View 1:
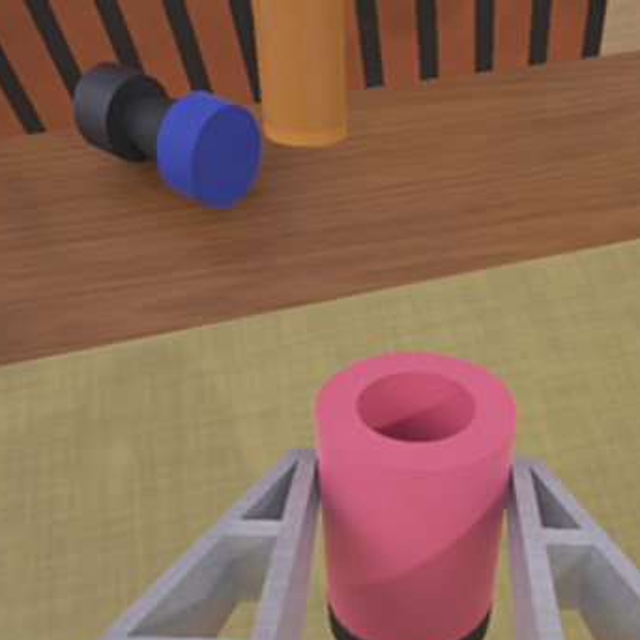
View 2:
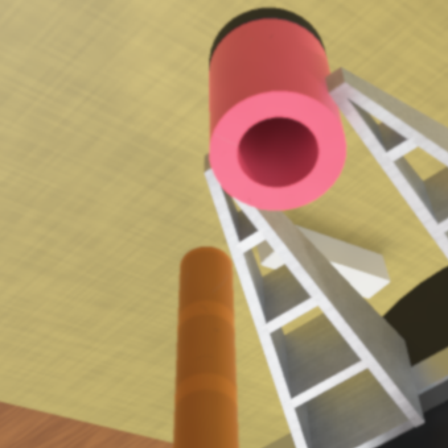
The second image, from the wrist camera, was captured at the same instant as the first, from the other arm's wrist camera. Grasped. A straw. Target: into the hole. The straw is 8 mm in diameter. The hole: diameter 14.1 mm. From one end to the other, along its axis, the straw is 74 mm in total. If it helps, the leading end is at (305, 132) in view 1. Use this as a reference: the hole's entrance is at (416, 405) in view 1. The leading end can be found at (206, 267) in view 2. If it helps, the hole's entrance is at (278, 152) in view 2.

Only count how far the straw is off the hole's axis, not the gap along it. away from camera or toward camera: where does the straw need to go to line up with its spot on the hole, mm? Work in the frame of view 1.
toward camera, 6 mm

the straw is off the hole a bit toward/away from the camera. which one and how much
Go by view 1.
away, 6 mm

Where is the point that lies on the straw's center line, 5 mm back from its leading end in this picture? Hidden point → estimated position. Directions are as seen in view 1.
(302, 78)

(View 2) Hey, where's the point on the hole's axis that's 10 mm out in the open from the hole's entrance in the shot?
(281, 183)

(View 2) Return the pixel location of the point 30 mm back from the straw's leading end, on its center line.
(206, 408)

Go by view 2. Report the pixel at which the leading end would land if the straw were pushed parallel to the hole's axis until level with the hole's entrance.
(206, 168)

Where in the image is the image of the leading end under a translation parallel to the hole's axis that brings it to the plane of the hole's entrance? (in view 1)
(320, 378)

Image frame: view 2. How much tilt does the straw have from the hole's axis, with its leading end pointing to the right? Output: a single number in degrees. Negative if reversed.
0
